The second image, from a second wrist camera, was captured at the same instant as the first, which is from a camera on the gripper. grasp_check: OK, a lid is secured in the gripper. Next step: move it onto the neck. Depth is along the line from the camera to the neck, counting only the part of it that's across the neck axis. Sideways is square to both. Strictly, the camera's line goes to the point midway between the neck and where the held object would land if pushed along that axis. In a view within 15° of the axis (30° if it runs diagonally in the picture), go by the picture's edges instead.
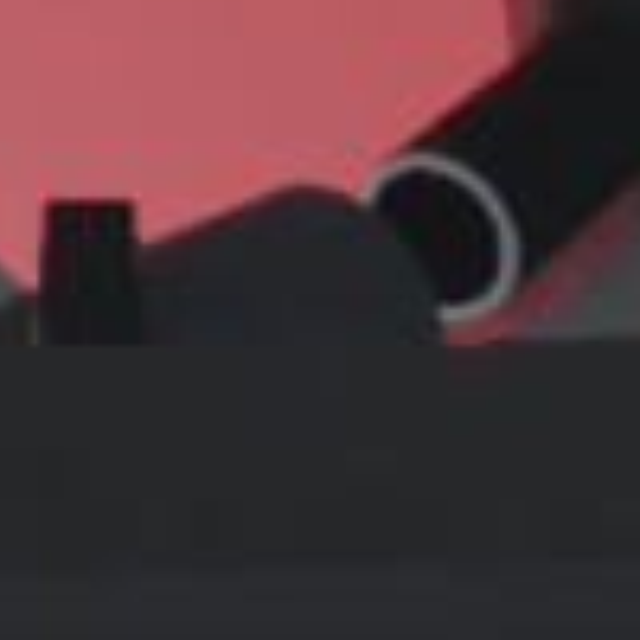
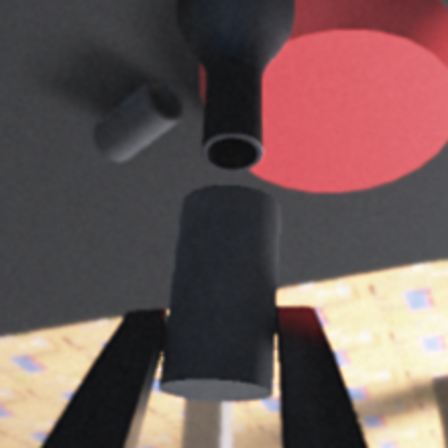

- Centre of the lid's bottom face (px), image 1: [337, 321]
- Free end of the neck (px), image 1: [435, 238]
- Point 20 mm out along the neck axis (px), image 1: [245, 391]
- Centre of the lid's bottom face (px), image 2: [231, 205]
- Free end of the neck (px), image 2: [232, 154]
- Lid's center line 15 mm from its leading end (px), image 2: [223, 296]
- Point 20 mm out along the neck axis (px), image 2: [229, 254]
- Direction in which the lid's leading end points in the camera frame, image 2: [0.03, -0.82, 0.58]
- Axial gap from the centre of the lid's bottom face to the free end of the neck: 11.1 mm
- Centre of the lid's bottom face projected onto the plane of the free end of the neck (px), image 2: [232, 153]
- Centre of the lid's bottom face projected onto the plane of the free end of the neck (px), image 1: [437, 239]

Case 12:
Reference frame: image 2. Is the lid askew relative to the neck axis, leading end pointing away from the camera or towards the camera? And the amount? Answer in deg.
10° towards

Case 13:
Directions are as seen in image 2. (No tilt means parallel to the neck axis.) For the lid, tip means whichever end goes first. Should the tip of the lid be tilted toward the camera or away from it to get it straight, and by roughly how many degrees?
Away from the camera, 10°

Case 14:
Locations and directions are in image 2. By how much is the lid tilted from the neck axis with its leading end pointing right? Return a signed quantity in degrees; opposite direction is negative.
3
